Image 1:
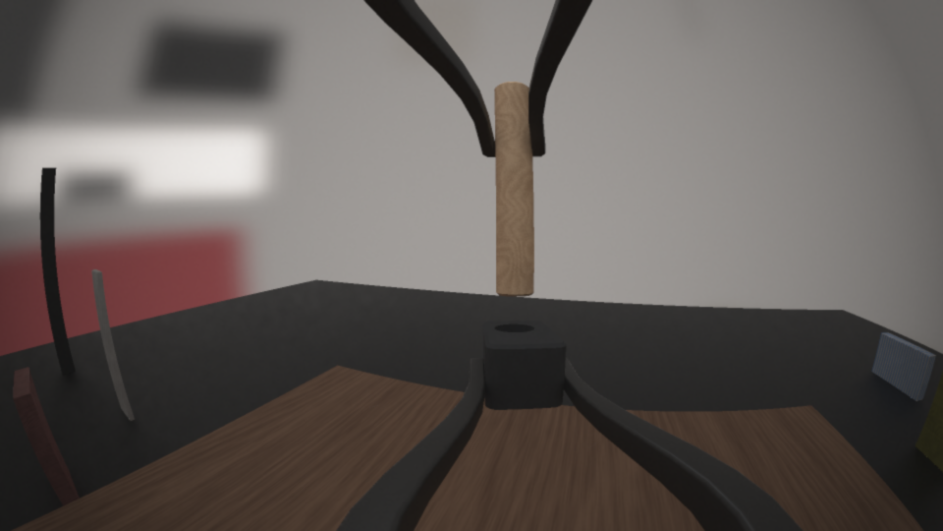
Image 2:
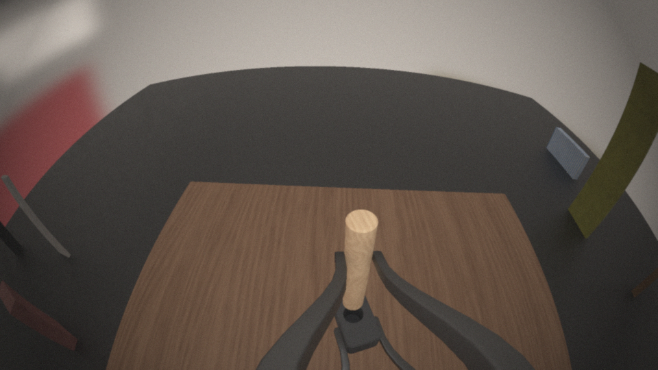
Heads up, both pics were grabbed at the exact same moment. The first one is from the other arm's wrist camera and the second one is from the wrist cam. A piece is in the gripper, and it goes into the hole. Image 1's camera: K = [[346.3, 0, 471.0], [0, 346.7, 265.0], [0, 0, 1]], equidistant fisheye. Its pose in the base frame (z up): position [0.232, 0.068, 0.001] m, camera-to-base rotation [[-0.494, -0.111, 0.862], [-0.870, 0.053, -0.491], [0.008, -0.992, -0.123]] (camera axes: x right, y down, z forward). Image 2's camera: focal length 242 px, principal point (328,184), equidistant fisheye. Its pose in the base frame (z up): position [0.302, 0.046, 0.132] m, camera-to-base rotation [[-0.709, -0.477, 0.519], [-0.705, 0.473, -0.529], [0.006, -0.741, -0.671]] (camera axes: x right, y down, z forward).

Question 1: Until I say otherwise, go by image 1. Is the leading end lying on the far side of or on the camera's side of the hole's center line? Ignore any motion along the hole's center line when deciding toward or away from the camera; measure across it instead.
Far side
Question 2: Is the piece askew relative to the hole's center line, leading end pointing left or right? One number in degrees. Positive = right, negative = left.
0
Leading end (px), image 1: (514,294)
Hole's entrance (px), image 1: (514,328)
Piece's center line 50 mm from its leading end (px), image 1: (514,157)
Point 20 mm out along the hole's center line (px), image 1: (515,271)
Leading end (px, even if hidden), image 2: (352,301)
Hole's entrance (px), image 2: (353,313)
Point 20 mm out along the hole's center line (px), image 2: (355,302)
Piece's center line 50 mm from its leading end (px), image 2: (357,259)
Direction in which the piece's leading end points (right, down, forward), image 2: [0.03, 0.80, 0.60]
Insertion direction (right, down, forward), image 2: [0.03, 0.80, 0.60]
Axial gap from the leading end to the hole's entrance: 11 mm
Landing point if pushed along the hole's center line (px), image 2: (351,308)
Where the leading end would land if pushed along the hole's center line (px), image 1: (514,325)
